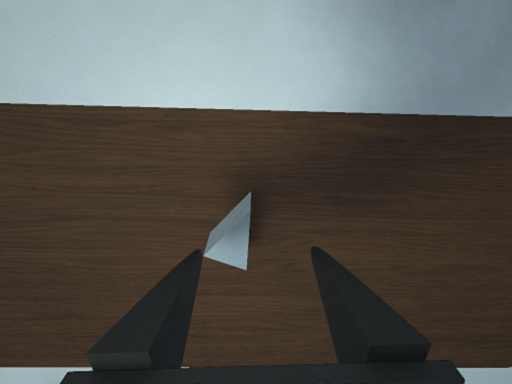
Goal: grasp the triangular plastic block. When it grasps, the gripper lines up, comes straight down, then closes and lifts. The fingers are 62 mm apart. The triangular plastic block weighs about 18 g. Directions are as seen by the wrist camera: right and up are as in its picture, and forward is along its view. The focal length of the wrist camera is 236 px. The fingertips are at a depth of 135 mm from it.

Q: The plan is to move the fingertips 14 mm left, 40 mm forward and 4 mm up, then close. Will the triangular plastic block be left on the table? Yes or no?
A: No

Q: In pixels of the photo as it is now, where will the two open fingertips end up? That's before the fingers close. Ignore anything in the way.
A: (195, 234) and (279, 231)
